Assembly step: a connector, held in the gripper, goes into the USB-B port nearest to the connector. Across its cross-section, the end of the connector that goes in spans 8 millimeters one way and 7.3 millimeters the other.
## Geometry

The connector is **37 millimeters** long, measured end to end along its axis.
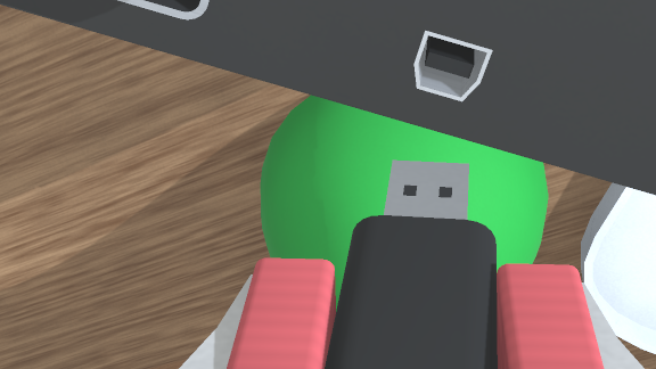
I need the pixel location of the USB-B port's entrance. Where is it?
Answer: (449, 68)
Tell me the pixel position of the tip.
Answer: (430, 189)
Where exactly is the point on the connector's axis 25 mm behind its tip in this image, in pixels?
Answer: (414, 357)
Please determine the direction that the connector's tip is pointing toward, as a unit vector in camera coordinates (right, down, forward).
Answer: [0.13, -0.49, 0.86]
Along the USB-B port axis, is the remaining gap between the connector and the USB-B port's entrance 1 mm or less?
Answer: No
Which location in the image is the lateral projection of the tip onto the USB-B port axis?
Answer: (441, 199)
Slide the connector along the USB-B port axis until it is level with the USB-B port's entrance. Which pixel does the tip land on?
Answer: (440, 59)
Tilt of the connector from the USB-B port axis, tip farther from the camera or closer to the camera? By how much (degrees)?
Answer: Closer, 1 degree
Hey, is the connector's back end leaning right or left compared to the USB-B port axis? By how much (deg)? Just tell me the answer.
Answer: Left, 1 degree
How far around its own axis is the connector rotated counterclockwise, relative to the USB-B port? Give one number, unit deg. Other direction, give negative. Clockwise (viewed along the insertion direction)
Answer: 16
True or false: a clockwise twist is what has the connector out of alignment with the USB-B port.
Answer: False
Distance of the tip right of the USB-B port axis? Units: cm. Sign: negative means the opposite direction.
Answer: -0.12
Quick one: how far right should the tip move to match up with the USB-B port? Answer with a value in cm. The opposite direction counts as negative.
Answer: 0.12
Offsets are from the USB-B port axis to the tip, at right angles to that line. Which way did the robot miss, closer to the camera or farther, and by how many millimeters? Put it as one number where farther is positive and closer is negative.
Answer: -1.2 mm
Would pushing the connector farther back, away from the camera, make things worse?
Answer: No
